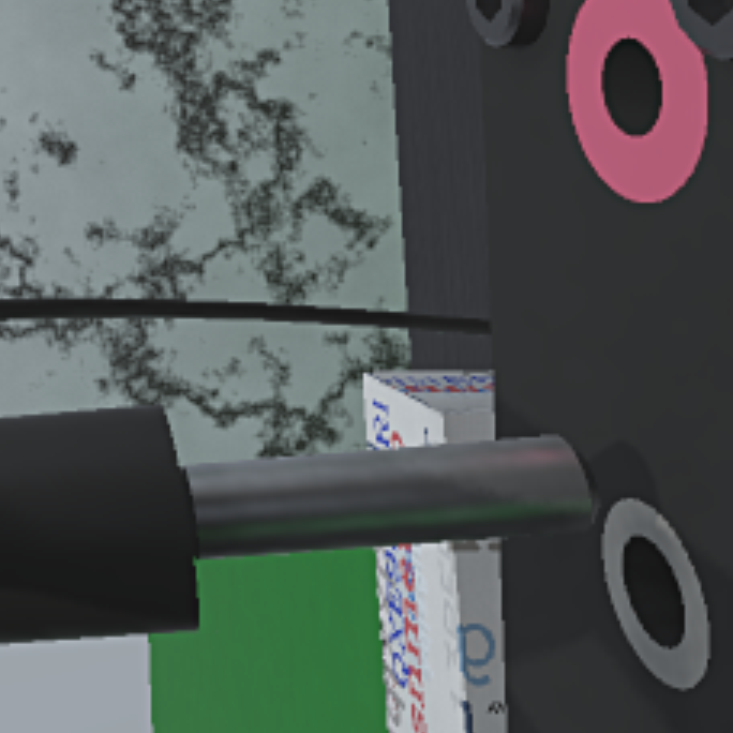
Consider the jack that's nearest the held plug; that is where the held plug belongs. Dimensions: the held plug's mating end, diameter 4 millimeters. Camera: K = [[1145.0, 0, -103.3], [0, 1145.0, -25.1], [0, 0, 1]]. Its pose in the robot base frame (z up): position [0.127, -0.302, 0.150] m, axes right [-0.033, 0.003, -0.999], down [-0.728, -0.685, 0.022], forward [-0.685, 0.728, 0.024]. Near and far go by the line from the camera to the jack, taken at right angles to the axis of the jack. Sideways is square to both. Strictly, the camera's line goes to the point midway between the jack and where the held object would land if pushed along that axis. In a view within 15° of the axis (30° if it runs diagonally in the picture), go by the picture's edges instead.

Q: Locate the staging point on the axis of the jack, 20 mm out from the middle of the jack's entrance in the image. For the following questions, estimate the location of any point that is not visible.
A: [203, 594]
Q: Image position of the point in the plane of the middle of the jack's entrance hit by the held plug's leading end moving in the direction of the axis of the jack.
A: [649, 481]
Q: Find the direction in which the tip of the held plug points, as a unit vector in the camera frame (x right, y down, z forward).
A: [0.99, -0.12, -0.08]
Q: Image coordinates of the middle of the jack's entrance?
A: [653, 590]
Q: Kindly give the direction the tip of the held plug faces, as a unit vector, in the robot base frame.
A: [0.11, 0.02, -0.99]
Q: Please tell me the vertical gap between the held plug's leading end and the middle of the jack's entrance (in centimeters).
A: 0.30 cm
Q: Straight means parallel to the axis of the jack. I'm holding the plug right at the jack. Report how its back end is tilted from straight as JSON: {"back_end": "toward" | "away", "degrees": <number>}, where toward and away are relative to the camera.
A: {"back_end": "away", "degrees": 5}
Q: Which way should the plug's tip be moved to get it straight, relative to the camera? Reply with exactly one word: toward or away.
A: away
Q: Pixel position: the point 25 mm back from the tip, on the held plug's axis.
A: [25, 524]
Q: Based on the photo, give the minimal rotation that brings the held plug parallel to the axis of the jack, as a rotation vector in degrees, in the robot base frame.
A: [-1, 6, 0]
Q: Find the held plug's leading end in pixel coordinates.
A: [582, 481]
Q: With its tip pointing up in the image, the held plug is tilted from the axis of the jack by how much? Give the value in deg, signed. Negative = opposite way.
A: 3
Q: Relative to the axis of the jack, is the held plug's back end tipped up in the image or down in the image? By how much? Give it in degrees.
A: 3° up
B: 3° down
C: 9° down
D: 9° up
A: B
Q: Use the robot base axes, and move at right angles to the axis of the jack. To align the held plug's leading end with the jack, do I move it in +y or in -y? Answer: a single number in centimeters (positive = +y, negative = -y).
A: -0.34
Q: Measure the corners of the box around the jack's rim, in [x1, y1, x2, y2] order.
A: [622, 534, 686, 648]
